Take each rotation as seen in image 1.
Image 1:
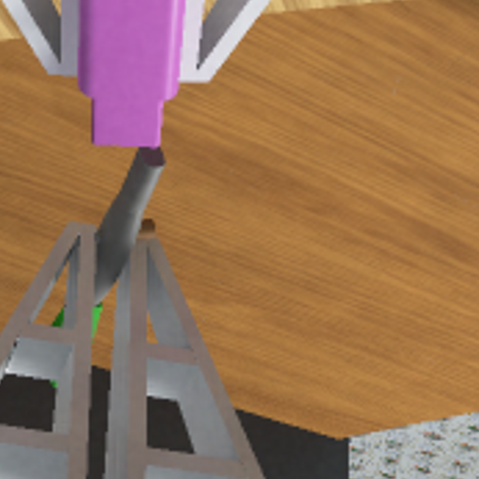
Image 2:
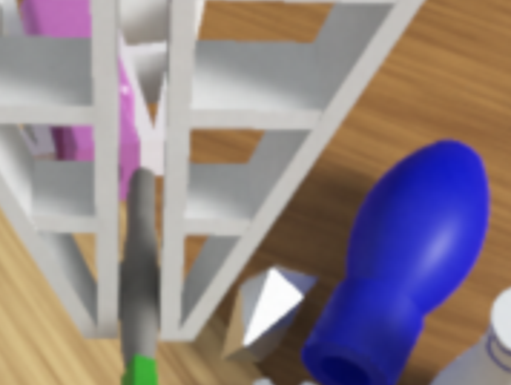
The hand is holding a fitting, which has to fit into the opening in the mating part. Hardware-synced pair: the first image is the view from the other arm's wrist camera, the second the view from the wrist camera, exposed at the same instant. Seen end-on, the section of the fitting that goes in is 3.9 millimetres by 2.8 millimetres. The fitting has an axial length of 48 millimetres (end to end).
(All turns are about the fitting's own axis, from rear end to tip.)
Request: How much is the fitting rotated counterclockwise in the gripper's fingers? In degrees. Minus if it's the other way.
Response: +21
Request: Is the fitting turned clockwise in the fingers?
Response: No
